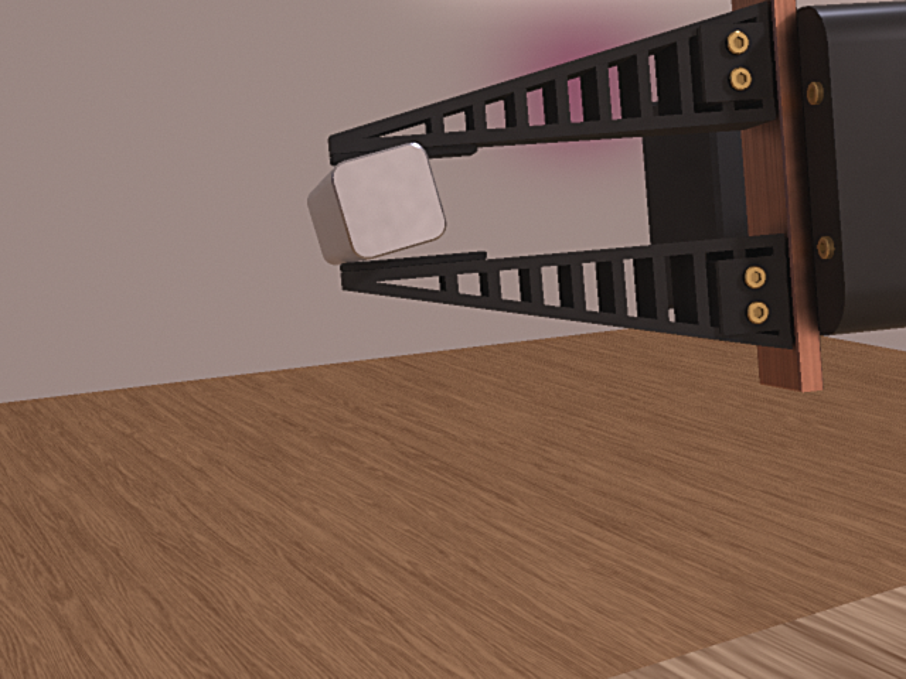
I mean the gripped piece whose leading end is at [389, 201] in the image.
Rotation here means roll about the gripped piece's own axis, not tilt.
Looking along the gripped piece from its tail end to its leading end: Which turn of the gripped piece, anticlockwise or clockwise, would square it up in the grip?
Anticlockwise
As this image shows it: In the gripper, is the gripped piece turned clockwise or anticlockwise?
Anticlockwise
